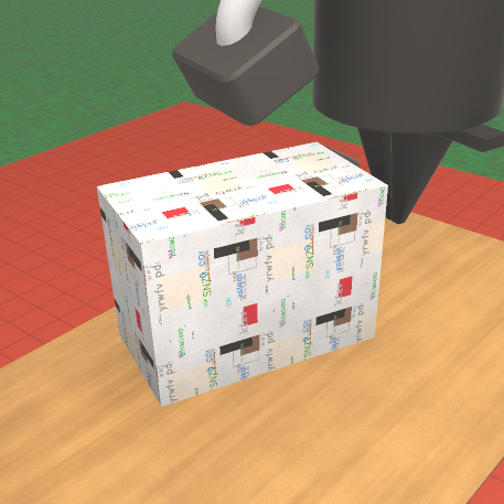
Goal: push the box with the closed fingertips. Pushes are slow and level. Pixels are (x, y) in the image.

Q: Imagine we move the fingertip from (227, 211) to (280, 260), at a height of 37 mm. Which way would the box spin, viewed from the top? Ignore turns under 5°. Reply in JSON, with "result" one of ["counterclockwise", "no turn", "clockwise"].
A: {"result": "clockwise"}
